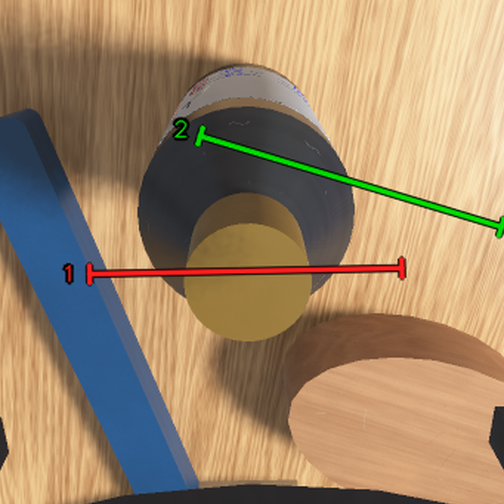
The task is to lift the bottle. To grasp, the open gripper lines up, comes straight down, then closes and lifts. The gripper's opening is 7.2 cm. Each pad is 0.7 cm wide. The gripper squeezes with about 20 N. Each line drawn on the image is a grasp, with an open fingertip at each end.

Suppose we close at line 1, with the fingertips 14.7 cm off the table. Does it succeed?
Yes
